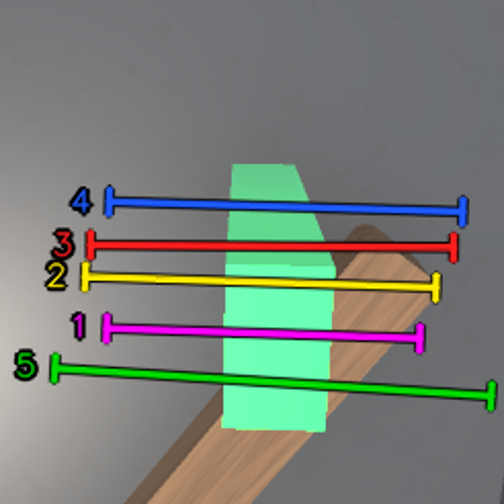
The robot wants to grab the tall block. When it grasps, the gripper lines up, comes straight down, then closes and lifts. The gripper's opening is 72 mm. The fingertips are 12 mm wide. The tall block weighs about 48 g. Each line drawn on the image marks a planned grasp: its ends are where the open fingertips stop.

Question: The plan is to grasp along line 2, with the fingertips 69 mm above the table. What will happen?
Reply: It's held firmly, and lifts cleanly.
